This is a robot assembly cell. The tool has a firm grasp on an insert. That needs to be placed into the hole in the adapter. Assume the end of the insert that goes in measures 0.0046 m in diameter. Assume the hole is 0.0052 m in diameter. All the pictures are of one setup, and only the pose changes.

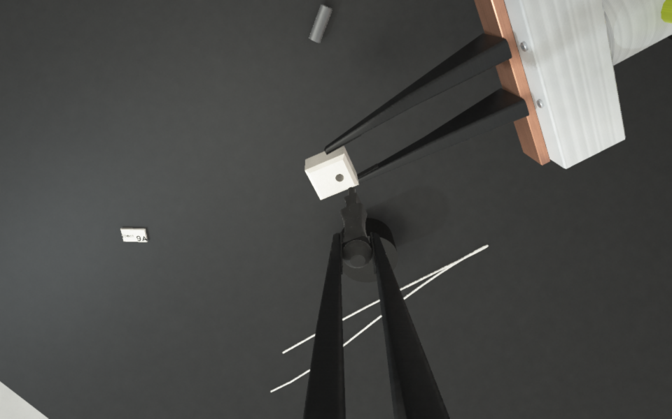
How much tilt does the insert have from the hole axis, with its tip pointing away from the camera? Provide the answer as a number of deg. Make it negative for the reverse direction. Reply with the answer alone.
1.1
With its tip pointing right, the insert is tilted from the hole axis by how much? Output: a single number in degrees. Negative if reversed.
1.8
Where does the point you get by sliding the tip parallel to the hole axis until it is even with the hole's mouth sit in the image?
(348, 173)
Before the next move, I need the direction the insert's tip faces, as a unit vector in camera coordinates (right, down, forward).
[-0.01, -0.50, 0.87]

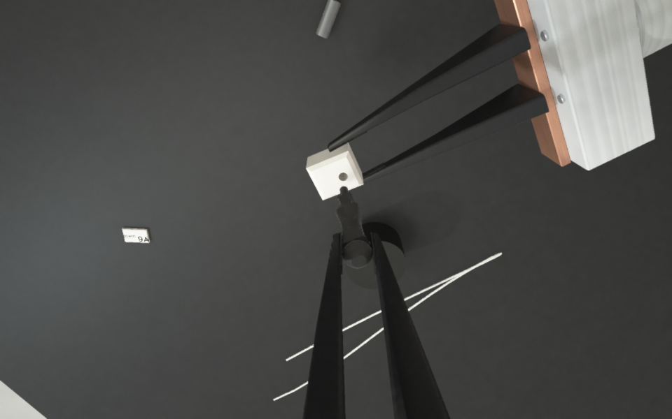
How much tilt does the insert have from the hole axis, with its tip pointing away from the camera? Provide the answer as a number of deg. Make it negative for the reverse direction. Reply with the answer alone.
-1.1
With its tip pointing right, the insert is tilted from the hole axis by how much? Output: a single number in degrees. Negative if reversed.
-4.3
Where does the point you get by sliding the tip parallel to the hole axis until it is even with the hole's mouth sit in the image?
(343, 183)
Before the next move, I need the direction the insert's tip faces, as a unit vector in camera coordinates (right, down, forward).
[-0.08, -0.51, 0.85]
